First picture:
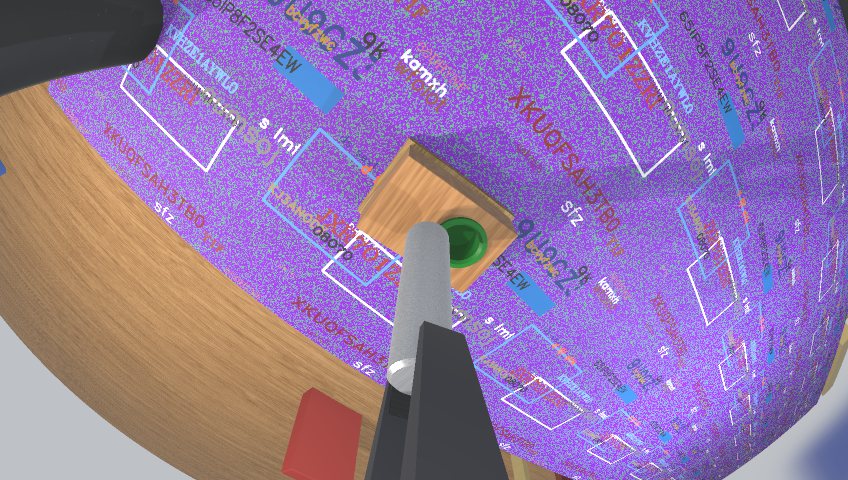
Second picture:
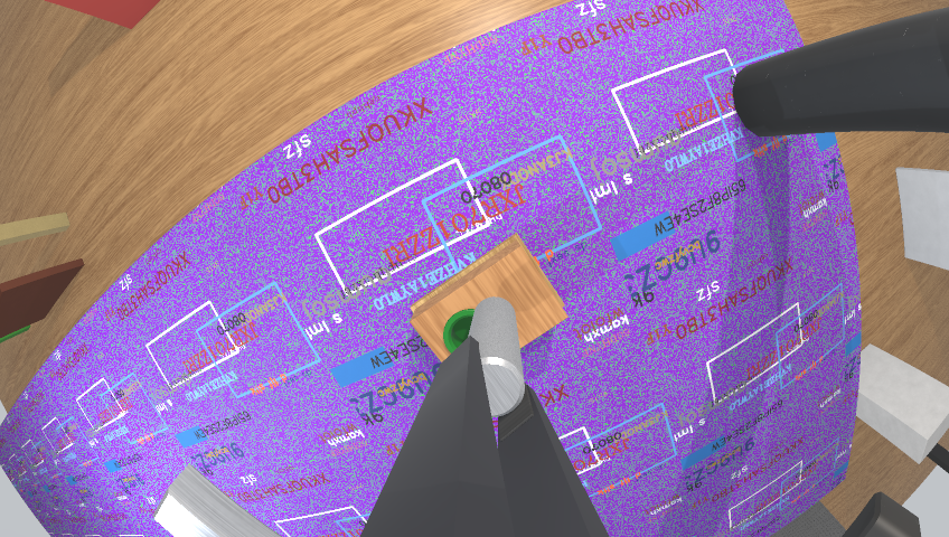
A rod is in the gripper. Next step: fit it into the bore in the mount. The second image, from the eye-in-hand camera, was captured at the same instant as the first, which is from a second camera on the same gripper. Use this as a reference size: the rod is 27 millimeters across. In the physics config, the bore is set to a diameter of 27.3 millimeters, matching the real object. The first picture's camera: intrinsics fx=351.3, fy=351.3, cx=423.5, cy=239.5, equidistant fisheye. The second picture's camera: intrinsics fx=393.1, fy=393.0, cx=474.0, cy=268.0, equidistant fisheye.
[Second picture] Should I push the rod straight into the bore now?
No. Swing the rod's tail end 3° to the right and 4° further from the camera, pivoting on its leading end. Move the rod 16 mm to the left and 17 mm further from the camera. Then push it straight in.
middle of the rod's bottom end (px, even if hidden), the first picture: (427, 238)
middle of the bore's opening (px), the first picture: (459, 244)
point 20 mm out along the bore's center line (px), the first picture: (462, 260)
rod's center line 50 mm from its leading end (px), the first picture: (424, 291)
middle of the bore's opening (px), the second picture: (471, 336)
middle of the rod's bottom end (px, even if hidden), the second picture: (494, 316)
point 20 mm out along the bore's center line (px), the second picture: (470, 348)
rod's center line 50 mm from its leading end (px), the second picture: (493, 342)
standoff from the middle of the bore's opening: 8 mm
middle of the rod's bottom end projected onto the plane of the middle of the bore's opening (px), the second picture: (494, 312)
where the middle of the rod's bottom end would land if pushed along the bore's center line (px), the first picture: (427, 232)

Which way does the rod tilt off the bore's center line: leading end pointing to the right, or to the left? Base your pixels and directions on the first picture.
right
